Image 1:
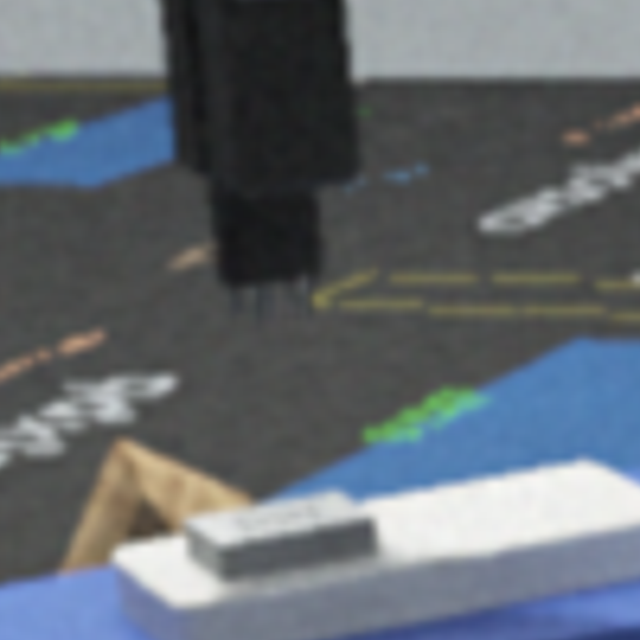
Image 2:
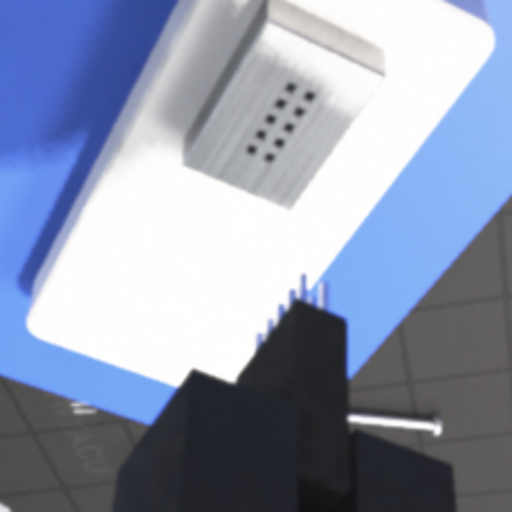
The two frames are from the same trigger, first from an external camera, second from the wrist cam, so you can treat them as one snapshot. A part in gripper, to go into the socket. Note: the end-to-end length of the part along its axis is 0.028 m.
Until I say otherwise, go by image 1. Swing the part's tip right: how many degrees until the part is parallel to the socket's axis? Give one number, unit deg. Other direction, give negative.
0
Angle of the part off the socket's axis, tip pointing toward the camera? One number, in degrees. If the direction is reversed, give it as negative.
-1
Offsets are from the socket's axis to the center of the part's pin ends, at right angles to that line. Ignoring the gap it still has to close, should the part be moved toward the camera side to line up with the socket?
Yes
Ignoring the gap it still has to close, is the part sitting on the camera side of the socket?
No
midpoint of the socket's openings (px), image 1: (279, 517)
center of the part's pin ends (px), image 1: (274, 319)
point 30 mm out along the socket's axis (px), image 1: (257, 308)
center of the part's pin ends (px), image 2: (290, 309)
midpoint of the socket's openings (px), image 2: (280, 124)
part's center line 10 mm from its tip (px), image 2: (289, 376)
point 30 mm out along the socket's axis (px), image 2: (279, 296)
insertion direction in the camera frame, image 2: [0.02, -0.76, 0.65]
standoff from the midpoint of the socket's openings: 27.5 mm
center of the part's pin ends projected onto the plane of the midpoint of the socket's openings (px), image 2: (289, 153)
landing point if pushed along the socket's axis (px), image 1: (294, 508)
